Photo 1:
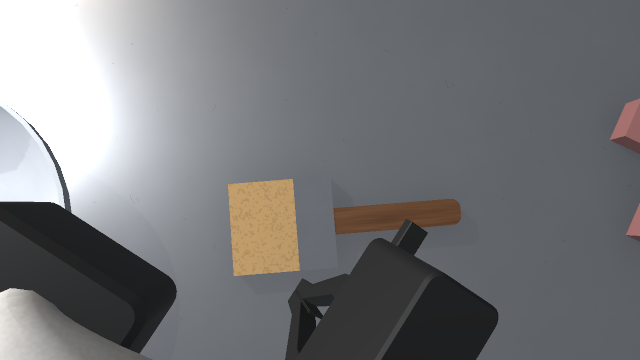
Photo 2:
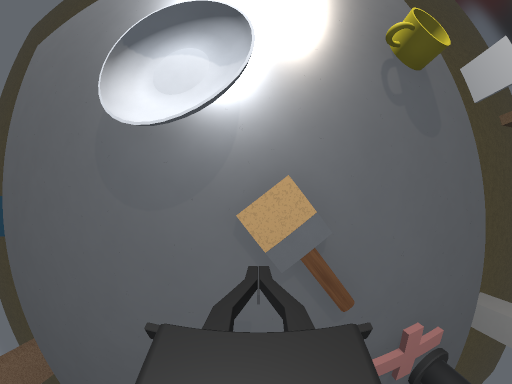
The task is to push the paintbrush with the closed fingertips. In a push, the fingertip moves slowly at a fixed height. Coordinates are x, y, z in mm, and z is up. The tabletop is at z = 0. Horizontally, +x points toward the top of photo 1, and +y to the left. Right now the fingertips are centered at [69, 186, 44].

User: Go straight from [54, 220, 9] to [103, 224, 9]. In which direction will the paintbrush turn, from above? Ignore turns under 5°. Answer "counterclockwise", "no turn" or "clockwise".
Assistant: clockwise
